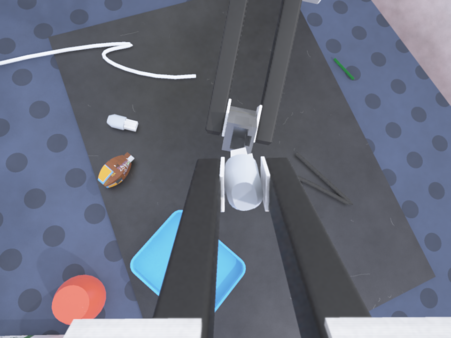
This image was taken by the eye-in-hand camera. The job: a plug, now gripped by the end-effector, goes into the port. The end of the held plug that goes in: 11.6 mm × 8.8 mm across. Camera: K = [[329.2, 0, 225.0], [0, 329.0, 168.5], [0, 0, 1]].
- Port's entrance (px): [239, 139]
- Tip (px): [240, 161]
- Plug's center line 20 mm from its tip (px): [242, 178]
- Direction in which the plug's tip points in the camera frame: [0.01, -0.35, 0.94]
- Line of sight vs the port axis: 26°
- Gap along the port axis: 22.2 mm
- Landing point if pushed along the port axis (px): [242, 139]
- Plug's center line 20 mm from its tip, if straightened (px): [239, 186]

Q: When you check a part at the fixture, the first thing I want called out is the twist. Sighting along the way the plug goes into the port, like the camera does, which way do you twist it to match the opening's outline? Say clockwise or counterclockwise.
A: clockwise

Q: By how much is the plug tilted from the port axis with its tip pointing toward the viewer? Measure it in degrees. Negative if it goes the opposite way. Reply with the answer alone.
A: -10

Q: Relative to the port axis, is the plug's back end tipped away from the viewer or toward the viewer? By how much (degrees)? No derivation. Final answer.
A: 10° toward

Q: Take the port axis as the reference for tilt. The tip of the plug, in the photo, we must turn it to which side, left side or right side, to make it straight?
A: right

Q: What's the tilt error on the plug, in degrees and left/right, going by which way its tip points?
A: 3° left
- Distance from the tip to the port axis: 1.8 mm
